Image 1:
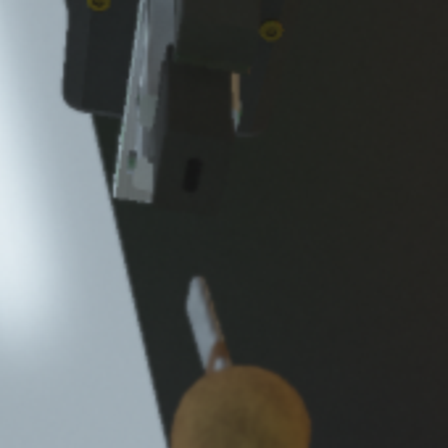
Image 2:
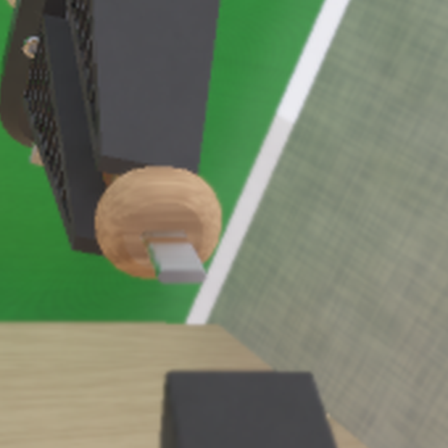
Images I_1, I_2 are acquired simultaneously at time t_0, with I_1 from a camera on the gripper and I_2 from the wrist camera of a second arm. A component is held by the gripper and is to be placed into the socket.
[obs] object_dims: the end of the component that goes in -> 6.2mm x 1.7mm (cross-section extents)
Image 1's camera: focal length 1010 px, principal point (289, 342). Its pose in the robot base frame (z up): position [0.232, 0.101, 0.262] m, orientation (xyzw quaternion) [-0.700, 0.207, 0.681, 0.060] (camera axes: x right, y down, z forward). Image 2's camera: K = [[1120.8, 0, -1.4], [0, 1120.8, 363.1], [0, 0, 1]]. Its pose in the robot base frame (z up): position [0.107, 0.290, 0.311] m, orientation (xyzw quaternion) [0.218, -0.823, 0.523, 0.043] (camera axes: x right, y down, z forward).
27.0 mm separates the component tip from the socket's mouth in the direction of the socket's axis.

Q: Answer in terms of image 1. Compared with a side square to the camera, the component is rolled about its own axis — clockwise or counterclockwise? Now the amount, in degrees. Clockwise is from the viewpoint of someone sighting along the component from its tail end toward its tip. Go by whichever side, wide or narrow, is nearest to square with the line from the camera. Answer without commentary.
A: clockwise, 21°
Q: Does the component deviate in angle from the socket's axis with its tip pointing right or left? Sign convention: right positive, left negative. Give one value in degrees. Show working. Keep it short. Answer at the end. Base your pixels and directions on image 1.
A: Tip at (195, 293)
20 mm back along its center line: (231, 412)
If it were straight, that would be at (196, 415)
The difference has a component of 35.6 px right
At about 8.52 px/mm, that's 35.6 / 8.52 = 4.2 mm
Its tail end leans asin(4.2 / 20) = 12° that way, so its tip points left
Answer: -12
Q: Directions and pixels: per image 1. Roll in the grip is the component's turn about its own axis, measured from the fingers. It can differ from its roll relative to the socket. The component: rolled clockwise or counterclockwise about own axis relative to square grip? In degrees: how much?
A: clockwise, 13°
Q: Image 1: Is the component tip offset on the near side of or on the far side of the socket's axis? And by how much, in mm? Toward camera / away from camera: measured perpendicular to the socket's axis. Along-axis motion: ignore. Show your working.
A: Image 1: tip at (195, 293), socket at (192, 175)
Image 2: tip at (182, 276), socket at (234, 411)
Let g be the gap along the axis, d the offset away from image 1's camera, and s the offset to the right in image 1
s ≈ 0.3 mm
In image 1 it looks 15.1 mm out along the axis: 0.63 g + 0.77 d = 15.1
In image 2 it looks 17.5 mm out along the axis: 0.62 g - 0.34 d - 0.71 s = 17.5
Solving: g = 27.1 mm, d = -2.6 mm
Answer: near side, 2.6 mm
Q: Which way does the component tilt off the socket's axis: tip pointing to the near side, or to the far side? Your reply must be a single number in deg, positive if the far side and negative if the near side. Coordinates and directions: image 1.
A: 0
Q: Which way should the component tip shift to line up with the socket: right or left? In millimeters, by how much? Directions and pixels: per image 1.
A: left, 0.3 mm
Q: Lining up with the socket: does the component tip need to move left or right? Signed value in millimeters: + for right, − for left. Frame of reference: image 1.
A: -0.3
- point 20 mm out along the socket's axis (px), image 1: (192, 269)
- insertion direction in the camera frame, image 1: [-0.07, -0.75, 0.66]
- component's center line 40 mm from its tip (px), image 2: (145, 194)
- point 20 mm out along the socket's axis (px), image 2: (210, 308)
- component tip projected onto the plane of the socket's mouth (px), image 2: (208, 410)
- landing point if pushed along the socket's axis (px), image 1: (194, 161)
